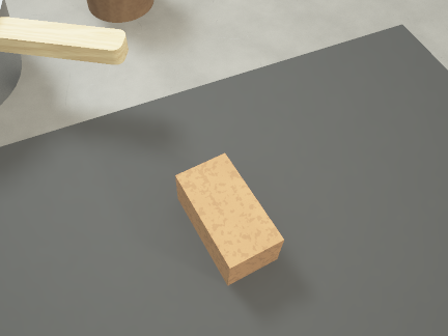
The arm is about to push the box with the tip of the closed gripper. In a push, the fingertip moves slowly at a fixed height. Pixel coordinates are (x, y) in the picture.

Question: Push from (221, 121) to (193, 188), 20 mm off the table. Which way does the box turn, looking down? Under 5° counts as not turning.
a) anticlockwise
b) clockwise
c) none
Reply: a
